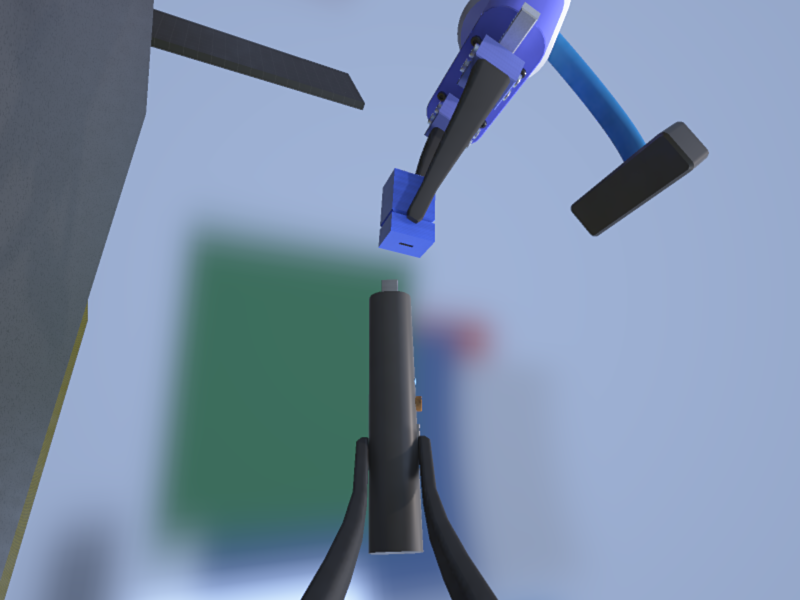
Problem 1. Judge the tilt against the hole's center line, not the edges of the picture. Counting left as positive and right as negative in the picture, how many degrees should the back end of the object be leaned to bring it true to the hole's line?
4°

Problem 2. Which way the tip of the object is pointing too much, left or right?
It points too much to the left.

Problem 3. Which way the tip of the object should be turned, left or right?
It should be turned to the right.

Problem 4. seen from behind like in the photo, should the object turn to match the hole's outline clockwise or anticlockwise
clockwise

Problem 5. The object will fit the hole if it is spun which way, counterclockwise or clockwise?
clockwise

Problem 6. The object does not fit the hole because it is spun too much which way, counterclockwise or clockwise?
counterclockwise

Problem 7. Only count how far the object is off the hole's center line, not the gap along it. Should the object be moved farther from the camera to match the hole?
Yes

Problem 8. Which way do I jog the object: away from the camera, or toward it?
away

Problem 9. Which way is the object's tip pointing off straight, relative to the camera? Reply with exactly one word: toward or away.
away

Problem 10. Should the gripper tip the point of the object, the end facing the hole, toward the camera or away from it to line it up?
Toward the camera

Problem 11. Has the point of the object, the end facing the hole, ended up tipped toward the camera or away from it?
Away from it

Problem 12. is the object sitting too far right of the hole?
no
